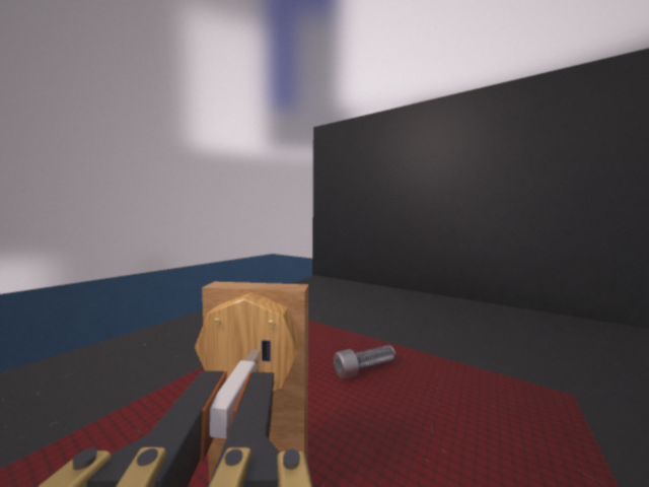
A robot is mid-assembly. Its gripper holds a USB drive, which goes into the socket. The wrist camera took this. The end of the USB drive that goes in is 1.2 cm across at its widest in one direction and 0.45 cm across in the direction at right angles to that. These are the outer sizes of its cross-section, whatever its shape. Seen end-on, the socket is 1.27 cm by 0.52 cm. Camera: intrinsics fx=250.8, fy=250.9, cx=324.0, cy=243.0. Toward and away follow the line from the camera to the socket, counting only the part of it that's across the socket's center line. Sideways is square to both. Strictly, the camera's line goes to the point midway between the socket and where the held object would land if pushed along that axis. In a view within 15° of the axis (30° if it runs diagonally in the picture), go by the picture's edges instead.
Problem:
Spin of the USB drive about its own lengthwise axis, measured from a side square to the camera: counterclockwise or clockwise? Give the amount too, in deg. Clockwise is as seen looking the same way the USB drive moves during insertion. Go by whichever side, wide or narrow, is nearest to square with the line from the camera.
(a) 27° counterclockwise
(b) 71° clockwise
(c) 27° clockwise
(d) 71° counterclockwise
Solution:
a
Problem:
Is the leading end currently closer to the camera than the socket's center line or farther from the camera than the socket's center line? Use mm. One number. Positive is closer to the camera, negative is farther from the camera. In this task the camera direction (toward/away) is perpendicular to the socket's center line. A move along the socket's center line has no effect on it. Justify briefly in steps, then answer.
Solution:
Leading end at [256, 360], socket at [266, 350]
Gap along the axis ≈ 16.5 mm
Pushed straight in, it lands at [266, 344]
Its miss has a component of 5.7 px closer to the camera
Scale that way ≈ 1.6 px/mm
Offset = 5.7 / 1.6 = 3.6 mm
Final answer: +3.6
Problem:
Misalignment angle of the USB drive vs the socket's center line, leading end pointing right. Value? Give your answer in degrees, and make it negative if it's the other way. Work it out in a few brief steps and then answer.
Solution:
Leading end at [256, 360]
30 mm back along its center line: [230, 402]
If it were straight, that would be at [230, 401]
The difference has a component of 0.8 px right
At about 2.49 px/mm, that's 0.8 / 2.49 = 0.3 mm
Its rear end leans asin(0.3 / 30) = 1° that way, so its leading end points left
Final answer: -1
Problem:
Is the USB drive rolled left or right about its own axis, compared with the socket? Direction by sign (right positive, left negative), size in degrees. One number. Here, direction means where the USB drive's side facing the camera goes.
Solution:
+3
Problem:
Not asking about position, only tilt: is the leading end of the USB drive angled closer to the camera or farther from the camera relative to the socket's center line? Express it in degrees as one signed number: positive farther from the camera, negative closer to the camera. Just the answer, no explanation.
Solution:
-1
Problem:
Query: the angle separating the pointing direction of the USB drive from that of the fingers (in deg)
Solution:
9
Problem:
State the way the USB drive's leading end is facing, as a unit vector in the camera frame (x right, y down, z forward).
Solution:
[0.08, -0.11, 0.99]
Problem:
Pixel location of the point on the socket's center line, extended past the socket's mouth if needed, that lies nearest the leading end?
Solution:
[256, 367]
